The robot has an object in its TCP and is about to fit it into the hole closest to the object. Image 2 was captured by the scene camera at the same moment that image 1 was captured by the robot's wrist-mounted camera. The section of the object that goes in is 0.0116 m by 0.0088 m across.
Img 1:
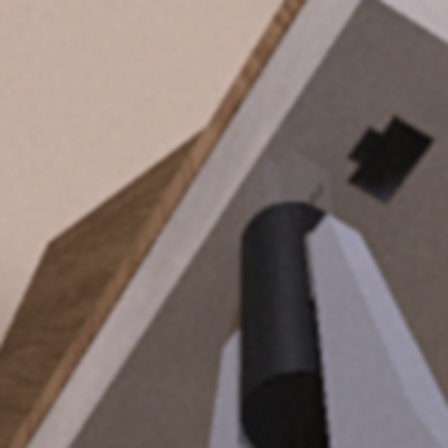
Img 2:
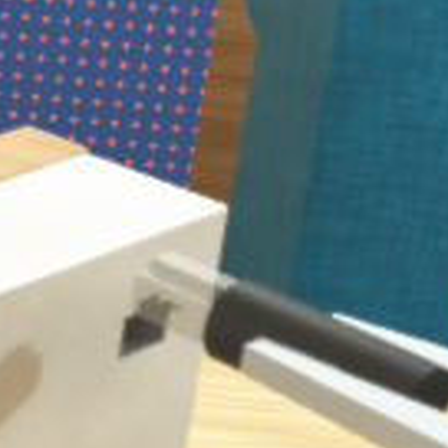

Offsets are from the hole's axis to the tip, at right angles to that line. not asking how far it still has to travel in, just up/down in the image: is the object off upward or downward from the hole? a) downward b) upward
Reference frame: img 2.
b

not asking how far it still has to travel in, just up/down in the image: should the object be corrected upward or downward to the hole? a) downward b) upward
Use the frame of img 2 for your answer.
a

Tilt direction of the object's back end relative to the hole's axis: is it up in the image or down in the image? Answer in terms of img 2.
Down

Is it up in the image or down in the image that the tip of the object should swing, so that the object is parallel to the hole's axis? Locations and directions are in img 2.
Down

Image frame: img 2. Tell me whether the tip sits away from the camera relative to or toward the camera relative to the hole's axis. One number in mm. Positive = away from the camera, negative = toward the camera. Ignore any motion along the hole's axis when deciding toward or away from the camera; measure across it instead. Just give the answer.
-14.0

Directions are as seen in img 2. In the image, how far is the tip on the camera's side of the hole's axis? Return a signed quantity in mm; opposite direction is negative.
14.0

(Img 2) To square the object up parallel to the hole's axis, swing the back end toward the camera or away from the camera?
Away

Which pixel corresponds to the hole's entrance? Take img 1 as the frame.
x=390, y=161

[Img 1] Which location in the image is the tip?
x=287, y=189

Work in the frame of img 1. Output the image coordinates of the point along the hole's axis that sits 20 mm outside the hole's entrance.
x=405, y=223

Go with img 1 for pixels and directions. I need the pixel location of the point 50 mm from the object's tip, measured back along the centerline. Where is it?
x=299, y=406

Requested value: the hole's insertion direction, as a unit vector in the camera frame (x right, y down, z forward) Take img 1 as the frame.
[0.01, -0.59, 0.80]

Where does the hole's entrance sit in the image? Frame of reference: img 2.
x=144, y=328

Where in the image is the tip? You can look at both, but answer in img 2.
x=154, y=285

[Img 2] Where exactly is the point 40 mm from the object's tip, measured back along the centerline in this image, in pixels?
x=360, y=378

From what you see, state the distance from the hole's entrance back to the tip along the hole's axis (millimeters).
6.7 mm

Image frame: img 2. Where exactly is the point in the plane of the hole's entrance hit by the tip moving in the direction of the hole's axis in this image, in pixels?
x=121, y=271

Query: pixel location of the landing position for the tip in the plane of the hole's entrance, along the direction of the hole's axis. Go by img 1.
x=286, y=169
